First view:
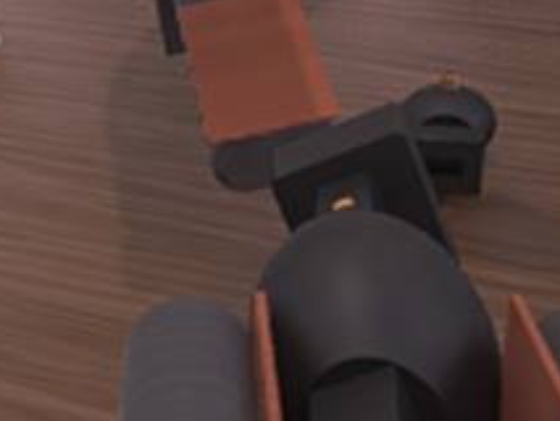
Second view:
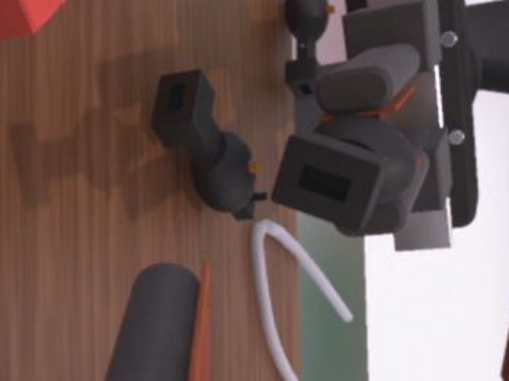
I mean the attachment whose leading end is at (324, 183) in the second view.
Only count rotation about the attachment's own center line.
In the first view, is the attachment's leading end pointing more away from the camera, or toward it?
away

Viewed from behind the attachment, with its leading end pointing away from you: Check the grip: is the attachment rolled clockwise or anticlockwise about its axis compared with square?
anticlockwise

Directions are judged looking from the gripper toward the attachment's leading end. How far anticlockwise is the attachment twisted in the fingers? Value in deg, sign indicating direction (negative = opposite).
25

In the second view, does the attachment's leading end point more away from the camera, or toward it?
toward

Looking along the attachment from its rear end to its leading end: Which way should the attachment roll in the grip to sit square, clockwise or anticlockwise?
clockwise

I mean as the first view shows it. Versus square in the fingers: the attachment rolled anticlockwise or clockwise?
anticlockwise
